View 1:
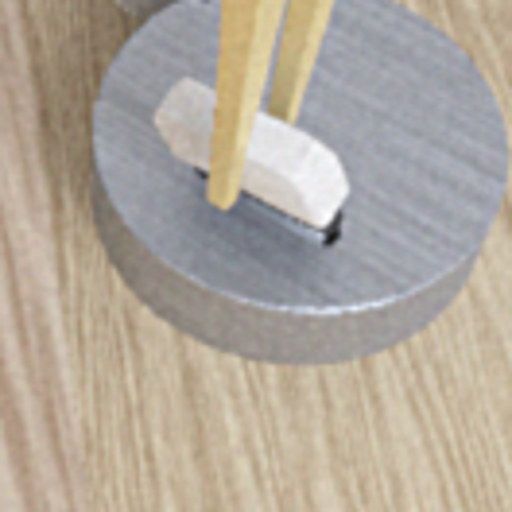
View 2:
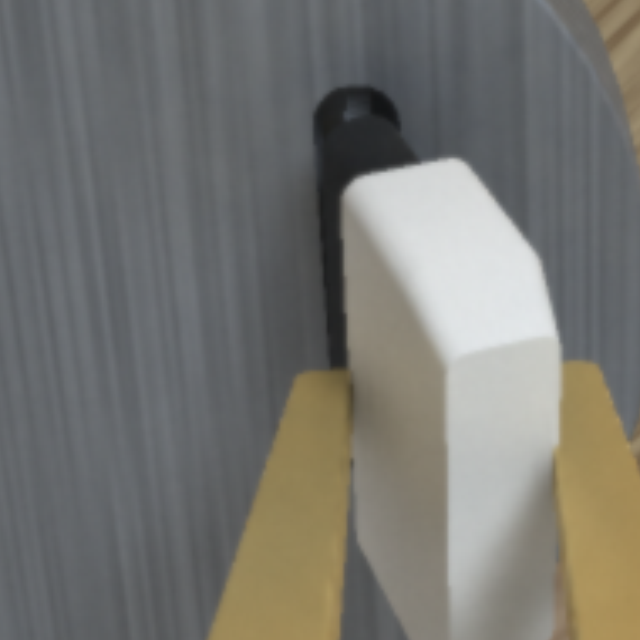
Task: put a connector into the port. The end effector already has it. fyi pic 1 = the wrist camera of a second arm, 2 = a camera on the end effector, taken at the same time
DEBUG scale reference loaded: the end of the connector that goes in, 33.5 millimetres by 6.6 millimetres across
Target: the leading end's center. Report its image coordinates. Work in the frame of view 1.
(268, 189)

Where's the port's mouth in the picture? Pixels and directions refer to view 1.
(267, 198)

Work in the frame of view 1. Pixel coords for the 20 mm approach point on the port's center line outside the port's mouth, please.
(279, 138)

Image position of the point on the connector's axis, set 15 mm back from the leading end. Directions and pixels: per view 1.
(253, 160)

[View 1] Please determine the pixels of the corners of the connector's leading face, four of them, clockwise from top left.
(209, 142), (348, 211), (330, 239), (192, 169)

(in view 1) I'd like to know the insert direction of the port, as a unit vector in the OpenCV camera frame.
[-0.03, 0.50, 0.86]

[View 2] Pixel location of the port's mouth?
(365, 276)

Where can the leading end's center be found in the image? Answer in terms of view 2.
(365, 292)

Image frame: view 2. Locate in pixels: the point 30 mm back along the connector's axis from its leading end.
(500, 506)

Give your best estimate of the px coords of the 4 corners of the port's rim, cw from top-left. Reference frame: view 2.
(310, 88), (398, 85), (416, 447), (335, 450)

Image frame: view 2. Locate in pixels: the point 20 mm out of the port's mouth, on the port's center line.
(358, 388)

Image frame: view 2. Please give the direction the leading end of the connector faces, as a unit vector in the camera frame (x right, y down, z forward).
[-0.37, -0.55, 0.75]

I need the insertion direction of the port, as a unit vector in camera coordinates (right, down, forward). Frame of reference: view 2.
[-0.02, -0.47, 0.88]

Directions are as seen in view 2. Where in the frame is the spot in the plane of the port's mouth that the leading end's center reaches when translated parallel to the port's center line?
(366, 276)

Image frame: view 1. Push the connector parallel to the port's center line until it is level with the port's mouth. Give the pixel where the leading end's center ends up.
(267, 198)

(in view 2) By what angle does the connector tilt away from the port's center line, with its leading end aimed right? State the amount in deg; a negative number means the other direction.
-21

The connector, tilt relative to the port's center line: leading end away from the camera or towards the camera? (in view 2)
towards

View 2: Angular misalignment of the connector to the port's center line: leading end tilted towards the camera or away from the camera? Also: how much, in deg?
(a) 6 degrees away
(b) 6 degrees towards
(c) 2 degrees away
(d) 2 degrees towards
b

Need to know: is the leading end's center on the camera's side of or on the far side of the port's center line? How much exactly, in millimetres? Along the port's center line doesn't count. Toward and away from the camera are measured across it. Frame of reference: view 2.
0.0 mm
